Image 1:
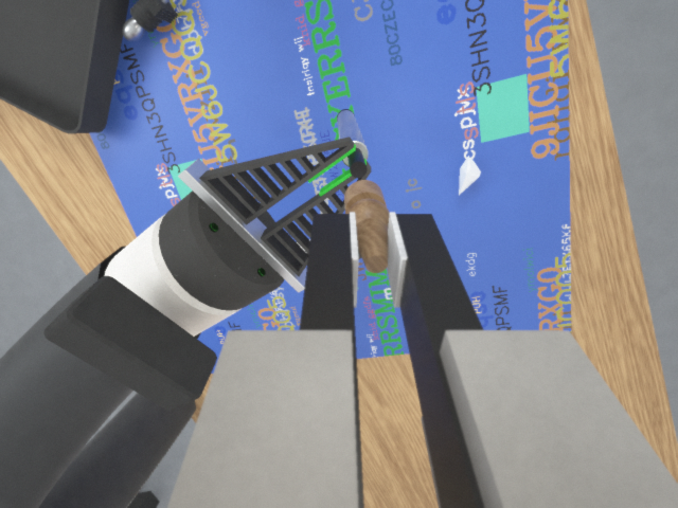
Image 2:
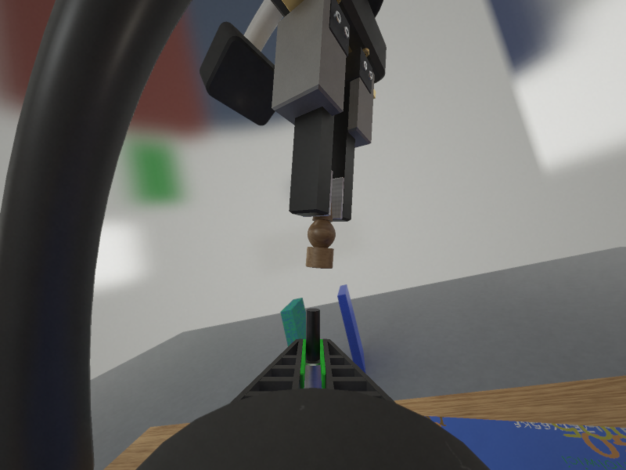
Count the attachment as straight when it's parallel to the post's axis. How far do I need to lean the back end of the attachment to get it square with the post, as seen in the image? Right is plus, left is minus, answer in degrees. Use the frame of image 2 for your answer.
-4°
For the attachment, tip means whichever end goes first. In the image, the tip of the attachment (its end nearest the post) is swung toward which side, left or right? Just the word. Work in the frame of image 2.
left
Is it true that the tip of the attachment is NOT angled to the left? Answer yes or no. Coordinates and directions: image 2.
no
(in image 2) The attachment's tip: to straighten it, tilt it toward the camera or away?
Toward, by 3°.
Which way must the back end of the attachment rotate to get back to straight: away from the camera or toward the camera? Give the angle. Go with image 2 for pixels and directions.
Away from the camera, 3°
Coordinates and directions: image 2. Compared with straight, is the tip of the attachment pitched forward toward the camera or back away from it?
The tip is pitched back away from the camera.
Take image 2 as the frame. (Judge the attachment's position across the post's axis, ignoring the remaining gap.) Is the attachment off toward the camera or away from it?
toward
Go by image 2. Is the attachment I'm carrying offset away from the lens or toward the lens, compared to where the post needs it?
It's offset toward the lens.
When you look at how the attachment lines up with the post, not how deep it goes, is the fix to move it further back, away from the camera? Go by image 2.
Yes
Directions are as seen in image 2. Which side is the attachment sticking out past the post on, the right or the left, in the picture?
right
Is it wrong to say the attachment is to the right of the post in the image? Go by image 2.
No
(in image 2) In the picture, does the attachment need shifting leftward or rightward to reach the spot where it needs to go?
It needs shifting leftward.
